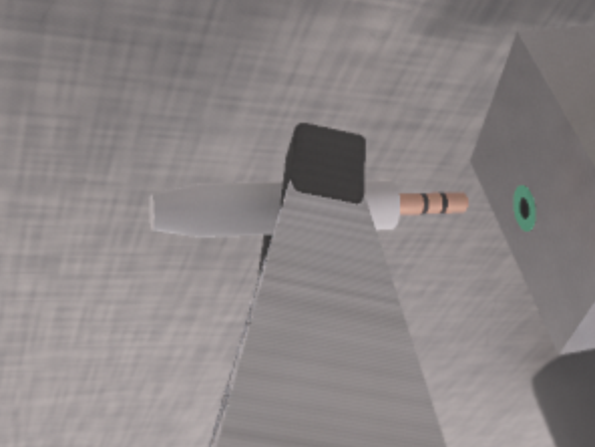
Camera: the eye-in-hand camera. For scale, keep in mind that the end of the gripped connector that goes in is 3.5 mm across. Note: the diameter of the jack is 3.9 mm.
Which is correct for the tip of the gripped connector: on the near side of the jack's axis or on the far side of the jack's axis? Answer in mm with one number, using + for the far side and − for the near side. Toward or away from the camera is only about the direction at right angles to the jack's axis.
-0.3
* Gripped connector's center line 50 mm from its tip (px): (171, 211)
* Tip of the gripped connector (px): (465, 202)
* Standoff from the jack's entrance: 10.9 mm
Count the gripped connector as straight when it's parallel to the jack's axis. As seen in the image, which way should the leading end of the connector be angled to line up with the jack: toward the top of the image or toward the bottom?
top
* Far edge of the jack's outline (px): (519, 208)
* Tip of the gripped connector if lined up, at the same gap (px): (466, 216)
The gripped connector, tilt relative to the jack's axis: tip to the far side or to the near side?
Far side
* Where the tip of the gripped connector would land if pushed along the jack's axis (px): (523, 194)
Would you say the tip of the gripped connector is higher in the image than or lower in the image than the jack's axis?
Higher
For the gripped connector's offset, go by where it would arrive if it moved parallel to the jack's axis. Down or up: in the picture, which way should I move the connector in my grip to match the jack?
down
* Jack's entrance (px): (524, 208)
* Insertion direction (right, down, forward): [0.97, -0.12, 0.22]
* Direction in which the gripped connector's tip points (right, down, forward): [0.94, -0.03, 0.33]
